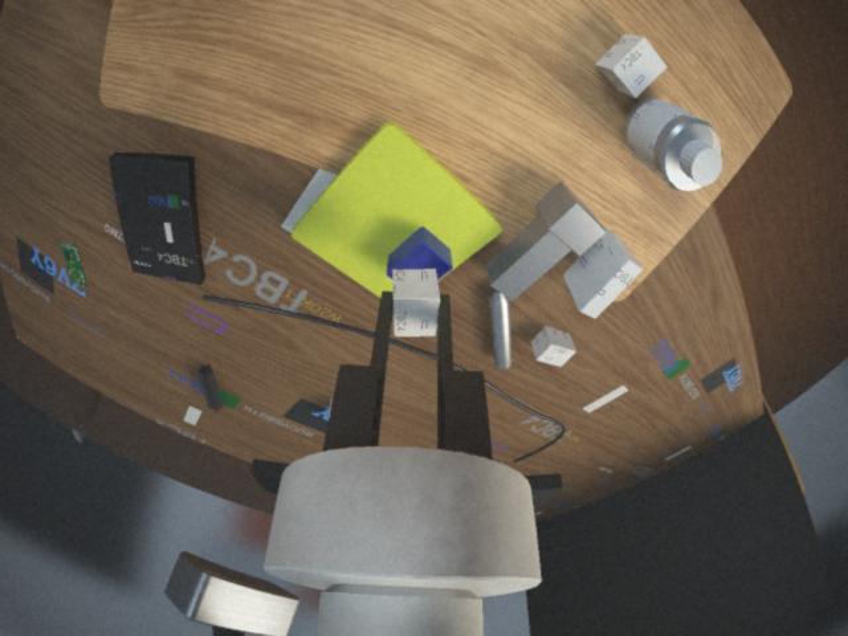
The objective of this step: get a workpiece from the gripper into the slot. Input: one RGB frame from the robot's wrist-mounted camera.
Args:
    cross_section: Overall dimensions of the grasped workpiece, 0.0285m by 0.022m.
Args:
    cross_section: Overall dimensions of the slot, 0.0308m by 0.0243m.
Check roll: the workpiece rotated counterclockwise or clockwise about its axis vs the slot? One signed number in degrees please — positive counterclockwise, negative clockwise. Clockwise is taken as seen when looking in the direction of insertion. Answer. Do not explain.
42
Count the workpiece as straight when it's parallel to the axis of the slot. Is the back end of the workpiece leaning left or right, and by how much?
Right, 4°
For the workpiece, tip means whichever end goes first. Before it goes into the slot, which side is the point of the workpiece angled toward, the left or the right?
It's angled toward the left.
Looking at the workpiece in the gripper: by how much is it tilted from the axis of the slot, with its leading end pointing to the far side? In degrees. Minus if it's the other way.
-4
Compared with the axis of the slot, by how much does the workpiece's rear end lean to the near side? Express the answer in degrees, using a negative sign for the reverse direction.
-4
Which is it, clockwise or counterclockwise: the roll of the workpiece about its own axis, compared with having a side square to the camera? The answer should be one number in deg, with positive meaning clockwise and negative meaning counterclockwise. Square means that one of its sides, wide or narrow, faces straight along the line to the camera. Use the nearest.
6
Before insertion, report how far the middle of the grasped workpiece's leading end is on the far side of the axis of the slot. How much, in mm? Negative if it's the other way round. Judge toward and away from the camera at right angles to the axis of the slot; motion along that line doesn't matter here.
-9.9
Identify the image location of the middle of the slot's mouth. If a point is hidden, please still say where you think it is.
[419, 271]
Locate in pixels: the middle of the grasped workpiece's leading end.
[413, 289]
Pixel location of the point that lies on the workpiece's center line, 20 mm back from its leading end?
[415, 316]
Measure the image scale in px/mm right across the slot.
1.6
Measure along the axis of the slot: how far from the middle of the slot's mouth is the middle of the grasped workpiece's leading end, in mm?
28.9 mm
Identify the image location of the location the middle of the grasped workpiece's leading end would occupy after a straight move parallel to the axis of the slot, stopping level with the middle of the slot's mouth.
[413, 257]
